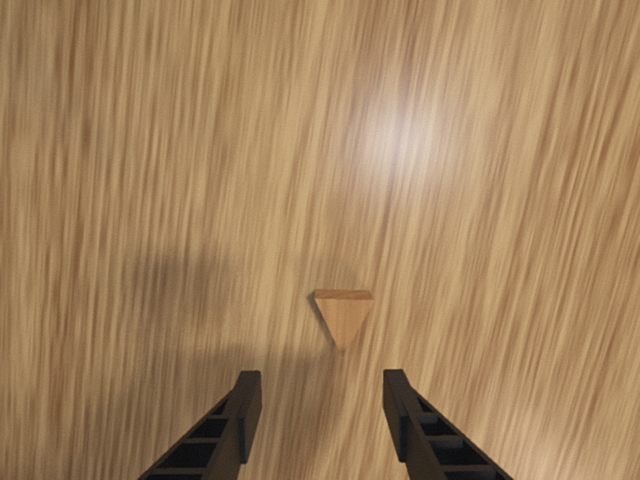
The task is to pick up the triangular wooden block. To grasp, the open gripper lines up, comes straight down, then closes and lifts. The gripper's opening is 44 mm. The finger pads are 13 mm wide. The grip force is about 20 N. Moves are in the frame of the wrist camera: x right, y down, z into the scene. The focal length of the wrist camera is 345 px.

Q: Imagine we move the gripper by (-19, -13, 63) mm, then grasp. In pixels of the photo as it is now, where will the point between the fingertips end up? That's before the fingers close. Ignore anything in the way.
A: (287, 316)

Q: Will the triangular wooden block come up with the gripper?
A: No
